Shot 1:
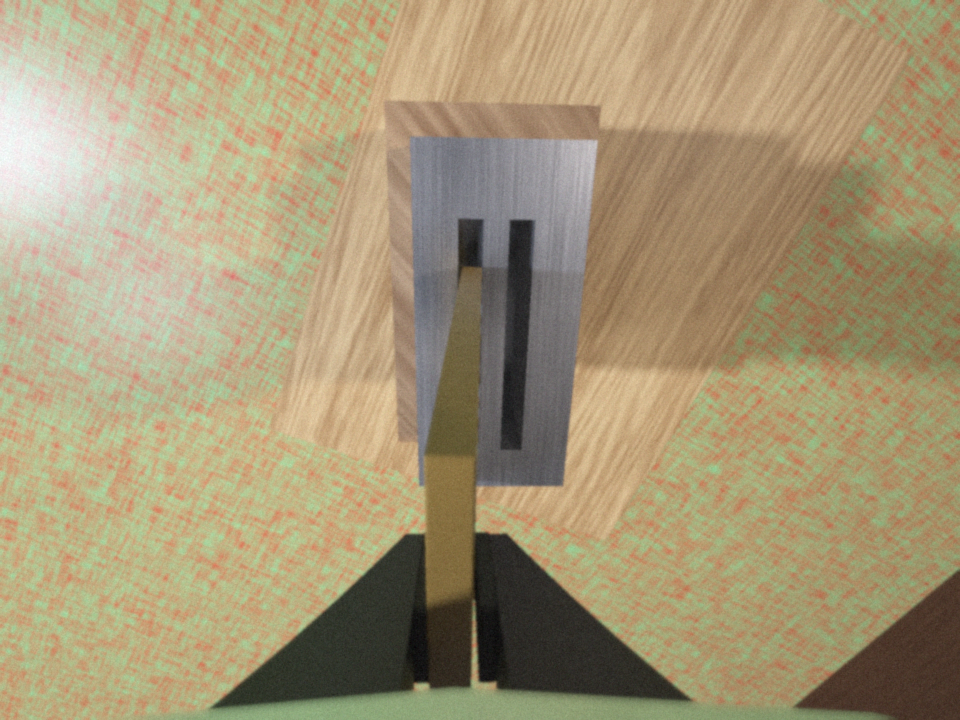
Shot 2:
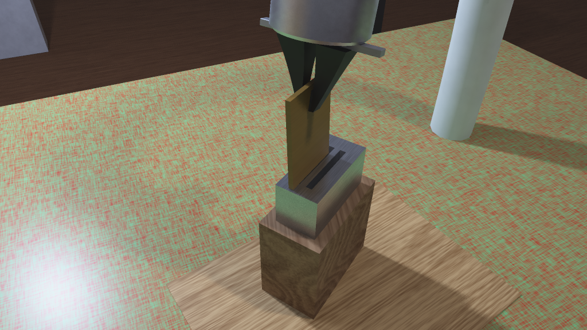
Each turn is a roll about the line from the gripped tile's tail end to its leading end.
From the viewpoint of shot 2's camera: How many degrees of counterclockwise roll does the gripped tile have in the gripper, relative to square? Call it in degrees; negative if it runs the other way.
0.0

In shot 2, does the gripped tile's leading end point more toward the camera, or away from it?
away
